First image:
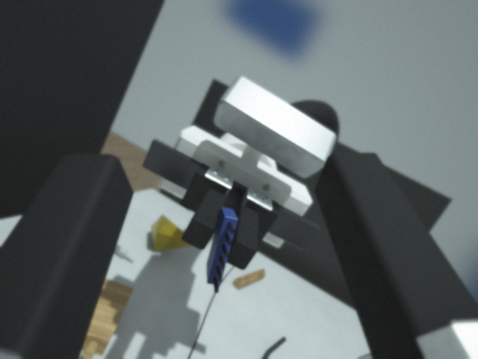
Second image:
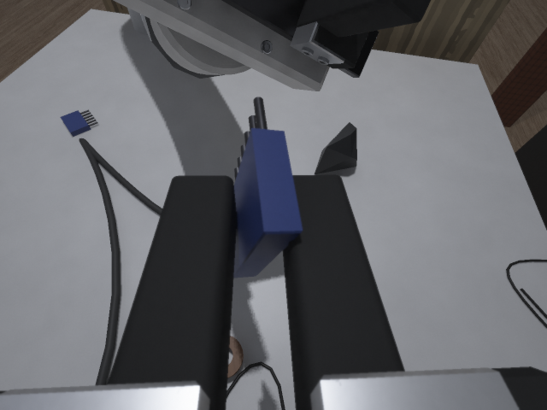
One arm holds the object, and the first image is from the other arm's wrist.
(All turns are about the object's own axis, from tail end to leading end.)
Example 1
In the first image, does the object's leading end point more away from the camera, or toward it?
Toward

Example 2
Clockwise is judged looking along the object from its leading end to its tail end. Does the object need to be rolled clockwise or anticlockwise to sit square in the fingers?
Clockwise

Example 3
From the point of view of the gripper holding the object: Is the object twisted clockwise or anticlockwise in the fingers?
Clockwise
